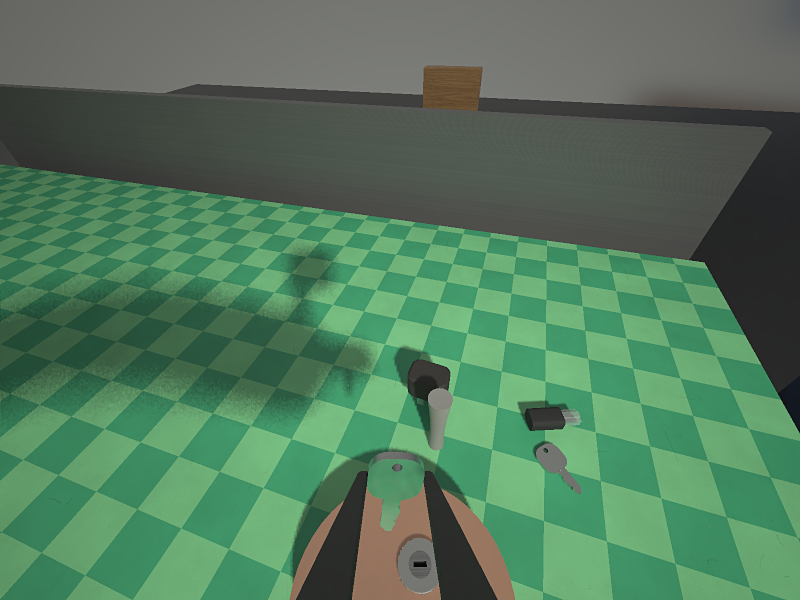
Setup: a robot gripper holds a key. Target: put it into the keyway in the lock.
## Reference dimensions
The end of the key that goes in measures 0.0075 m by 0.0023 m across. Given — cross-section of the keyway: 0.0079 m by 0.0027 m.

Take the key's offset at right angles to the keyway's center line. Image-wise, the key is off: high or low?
Low
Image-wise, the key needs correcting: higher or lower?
Higher
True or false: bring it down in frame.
False
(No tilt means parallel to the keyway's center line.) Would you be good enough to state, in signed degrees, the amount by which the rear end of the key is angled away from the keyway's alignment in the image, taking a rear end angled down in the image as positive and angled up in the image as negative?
-19°
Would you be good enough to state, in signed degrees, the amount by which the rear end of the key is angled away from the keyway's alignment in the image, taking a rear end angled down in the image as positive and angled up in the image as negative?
-19°
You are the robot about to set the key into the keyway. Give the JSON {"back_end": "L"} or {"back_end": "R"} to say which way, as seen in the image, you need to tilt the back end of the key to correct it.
{"back_end": "L"}
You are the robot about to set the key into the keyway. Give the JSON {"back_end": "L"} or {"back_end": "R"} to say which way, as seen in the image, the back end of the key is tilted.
{"back_end": "R"}
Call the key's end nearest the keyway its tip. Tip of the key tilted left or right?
Left
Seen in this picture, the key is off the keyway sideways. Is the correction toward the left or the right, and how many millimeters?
Toward the right, 15 mm
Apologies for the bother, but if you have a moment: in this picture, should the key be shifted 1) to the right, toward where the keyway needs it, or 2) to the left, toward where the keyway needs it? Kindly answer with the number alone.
1
